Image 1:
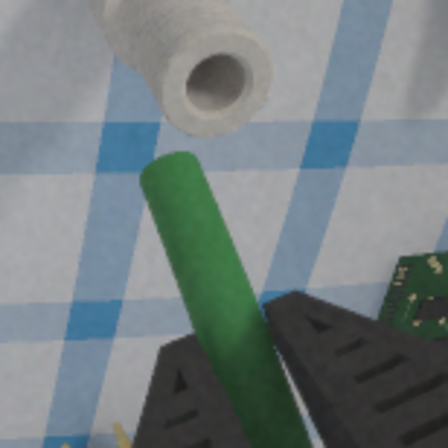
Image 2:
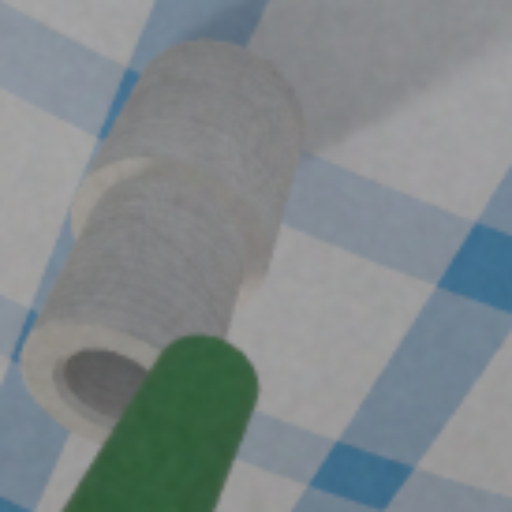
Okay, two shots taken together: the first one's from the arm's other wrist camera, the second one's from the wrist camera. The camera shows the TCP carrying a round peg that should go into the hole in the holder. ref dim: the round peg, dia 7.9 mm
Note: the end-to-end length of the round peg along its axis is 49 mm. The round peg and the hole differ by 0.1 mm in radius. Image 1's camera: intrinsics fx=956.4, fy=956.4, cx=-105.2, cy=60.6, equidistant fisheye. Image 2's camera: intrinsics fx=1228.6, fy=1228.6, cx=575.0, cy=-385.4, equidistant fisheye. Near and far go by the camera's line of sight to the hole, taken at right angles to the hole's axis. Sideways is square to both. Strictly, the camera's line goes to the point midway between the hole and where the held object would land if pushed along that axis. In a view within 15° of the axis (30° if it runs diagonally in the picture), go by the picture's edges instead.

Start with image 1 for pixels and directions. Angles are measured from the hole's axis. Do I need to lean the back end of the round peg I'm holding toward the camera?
Yes.

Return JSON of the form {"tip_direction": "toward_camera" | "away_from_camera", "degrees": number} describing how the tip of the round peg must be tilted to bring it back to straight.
{"tip_direction": "away_from_camera", "degrees": 19}

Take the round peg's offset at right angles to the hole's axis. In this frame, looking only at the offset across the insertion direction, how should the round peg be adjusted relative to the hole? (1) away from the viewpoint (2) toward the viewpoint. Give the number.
2

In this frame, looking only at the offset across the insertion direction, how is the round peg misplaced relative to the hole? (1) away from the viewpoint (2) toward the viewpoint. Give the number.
1

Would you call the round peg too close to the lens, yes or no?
No

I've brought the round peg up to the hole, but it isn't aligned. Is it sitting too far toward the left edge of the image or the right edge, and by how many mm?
The left edge, 10.7 mm
